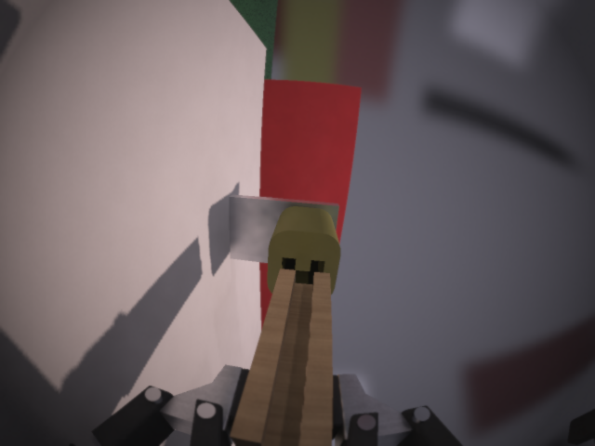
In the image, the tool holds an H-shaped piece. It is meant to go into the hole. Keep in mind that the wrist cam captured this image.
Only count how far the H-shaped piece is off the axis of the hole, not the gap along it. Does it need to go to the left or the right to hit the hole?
left
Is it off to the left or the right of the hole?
right
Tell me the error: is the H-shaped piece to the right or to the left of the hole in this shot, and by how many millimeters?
To the right, 1.2 millimeters
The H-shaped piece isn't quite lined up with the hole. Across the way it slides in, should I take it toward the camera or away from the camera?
away
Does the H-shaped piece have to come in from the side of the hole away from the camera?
No
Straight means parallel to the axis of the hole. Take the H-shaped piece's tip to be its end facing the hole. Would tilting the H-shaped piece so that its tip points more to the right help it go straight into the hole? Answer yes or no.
no
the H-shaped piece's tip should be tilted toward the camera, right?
no
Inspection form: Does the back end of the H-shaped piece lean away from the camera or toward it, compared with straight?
The back end leans 2.3° away from the camera.
